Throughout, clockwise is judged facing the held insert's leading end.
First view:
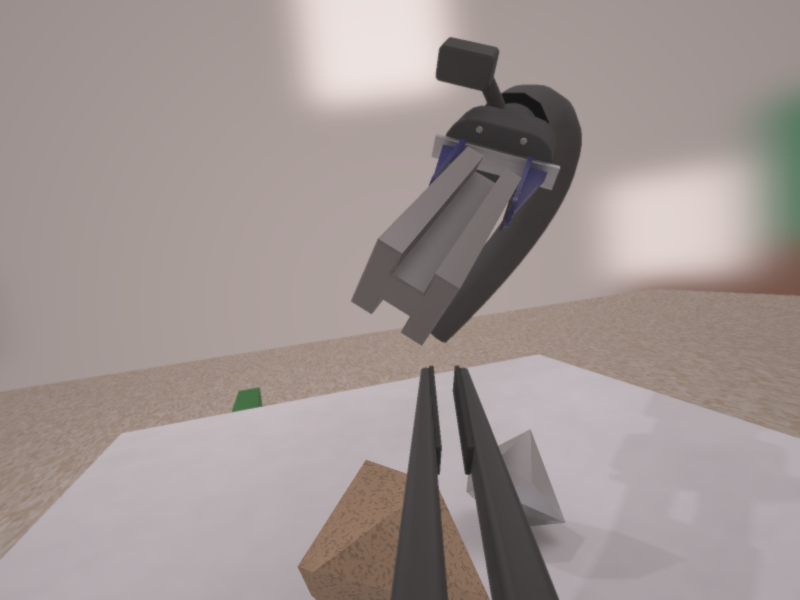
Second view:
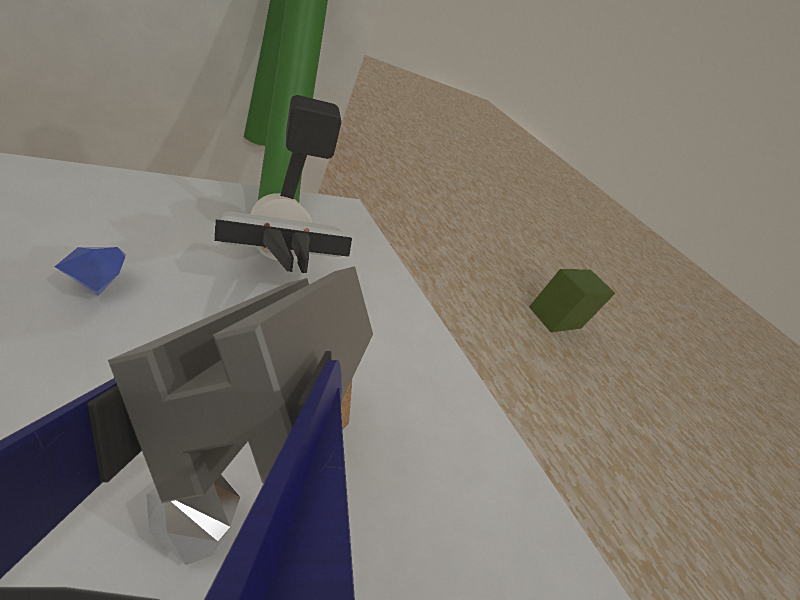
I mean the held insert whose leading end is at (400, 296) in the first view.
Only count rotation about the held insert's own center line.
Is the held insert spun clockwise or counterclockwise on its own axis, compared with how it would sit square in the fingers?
clockwise
